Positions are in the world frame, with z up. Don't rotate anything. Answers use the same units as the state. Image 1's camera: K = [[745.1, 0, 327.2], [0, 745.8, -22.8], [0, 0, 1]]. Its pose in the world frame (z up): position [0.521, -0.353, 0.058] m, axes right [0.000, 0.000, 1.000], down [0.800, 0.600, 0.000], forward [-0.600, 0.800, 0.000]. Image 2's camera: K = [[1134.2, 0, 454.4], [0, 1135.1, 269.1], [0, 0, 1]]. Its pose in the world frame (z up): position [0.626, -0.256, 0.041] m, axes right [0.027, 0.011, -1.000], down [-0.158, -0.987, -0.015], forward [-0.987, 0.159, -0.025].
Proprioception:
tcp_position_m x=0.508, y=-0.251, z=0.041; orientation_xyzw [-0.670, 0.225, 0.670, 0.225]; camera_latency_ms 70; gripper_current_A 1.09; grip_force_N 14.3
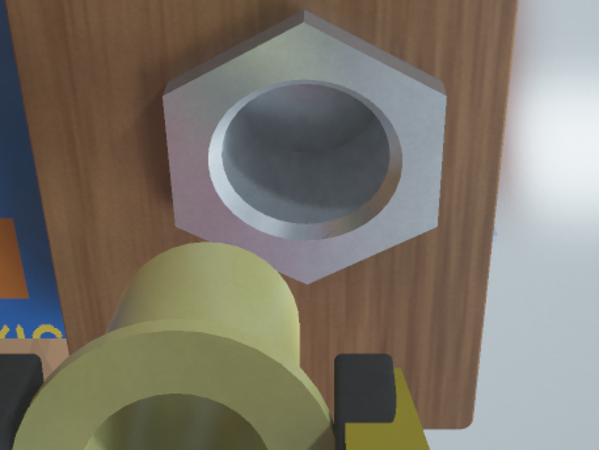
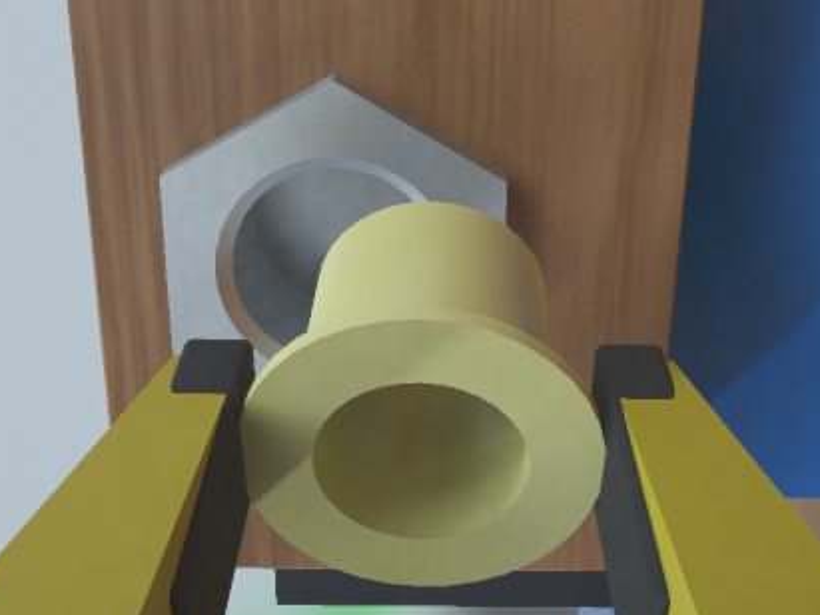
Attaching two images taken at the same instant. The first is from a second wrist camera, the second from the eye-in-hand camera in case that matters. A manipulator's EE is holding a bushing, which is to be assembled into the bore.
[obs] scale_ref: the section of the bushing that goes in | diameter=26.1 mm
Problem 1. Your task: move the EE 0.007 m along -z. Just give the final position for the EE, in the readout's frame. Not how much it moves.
x=0.508, y=-0.251, z=0.034

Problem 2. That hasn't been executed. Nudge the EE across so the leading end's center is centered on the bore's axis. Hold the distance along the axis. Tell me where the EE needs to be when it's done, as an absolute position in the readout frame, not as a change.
x=0.504, y=-0.258, z=0.054

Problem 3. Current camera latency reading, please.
70 ms
